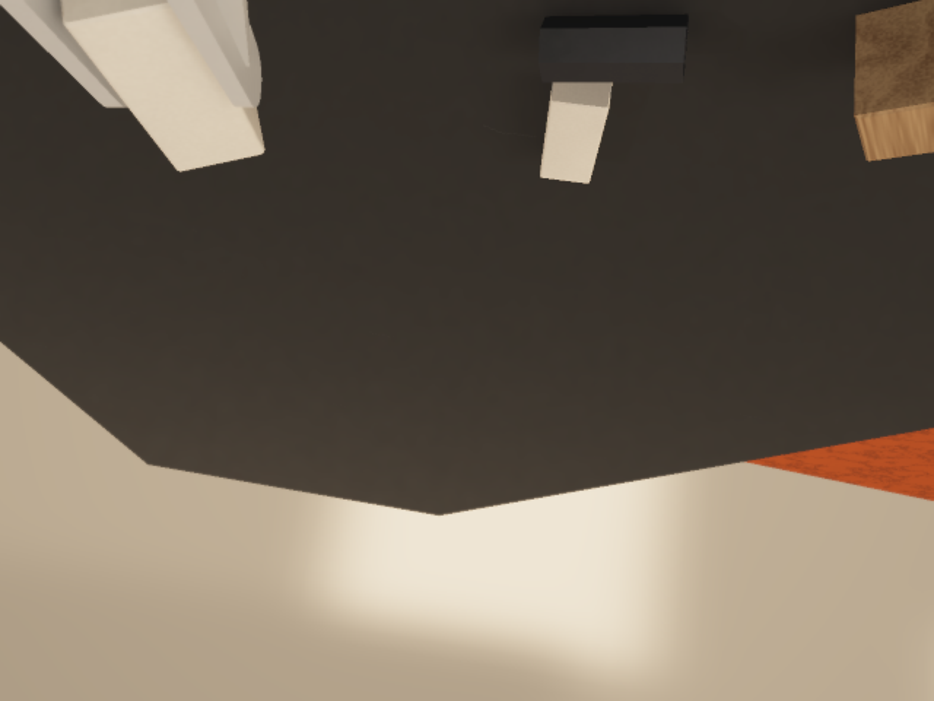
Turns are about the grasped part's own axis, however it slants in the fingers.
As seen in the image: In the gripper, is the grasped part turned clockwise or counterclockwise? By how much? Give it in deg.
13.2° counterclockwise
